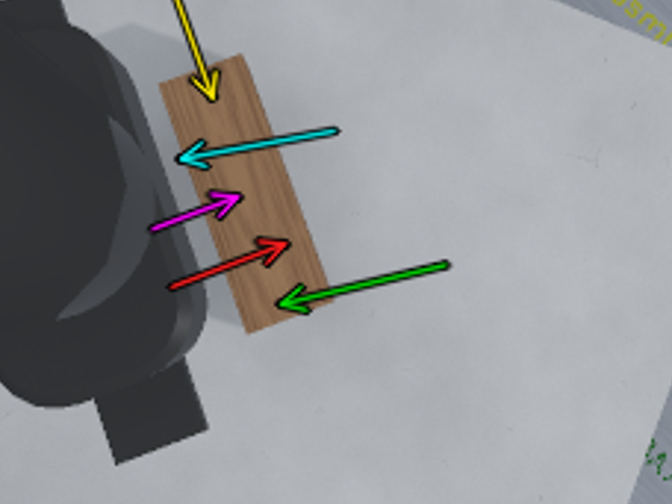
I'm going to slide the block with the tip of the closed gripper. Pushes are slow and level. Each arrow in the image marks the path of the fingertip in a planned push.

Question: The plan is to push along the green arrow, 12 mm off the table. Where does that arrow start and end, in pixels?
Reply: From (446, 264) to (281, 304)

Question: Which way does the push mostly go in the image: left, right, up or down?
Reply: left

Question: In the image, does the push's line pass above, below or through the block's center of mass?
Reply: Below it

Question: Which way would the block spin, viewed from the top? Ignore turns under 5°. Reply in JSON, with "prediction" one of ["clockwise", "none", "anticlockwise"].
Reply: {"prediction": "clockwise"}
